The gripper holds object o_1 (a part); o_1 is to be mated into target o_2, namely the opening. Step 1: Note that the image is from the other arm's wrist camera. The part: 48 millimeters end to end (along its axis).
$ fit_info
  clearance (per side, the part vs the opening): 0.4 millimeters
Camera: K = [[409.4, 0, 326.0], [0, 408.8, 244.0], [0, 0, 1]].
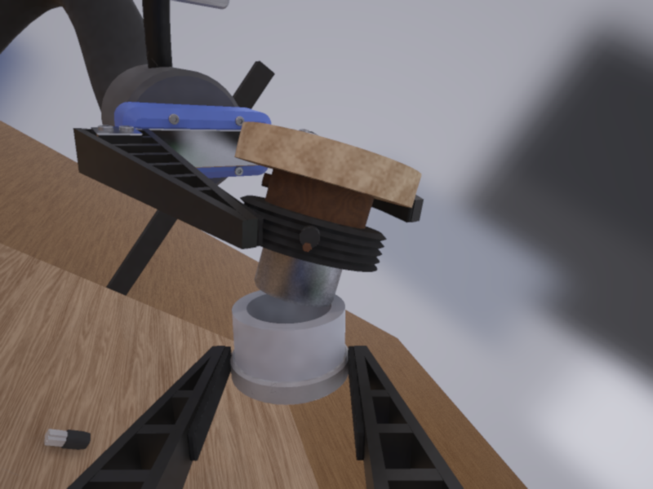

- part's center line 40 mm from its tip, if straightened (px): (290, 170)
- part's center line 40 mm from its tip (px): (325, 175)
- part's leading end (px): (293, 292)
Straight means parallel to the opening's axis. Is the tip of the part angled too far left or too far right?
Too far left
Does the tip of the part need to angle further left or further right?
Further right
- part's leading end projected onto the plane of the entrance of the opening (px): (293, 303)
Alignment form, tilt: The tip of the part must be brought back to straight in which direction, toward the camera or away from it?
The tip must be brought back 5° away from the camera.
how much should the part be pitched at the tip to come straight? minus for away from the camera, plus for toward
-5°
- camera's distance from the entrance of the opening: 13.8 cm
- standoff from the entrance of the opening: 4 mm
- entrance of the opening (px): (289, 305)
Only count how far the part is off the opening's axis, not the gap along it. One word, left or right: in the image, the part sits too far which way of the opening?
right
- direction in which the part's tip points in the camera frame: [-0.27, 0.95, 0.12]
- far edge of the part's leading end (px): (292, 282)
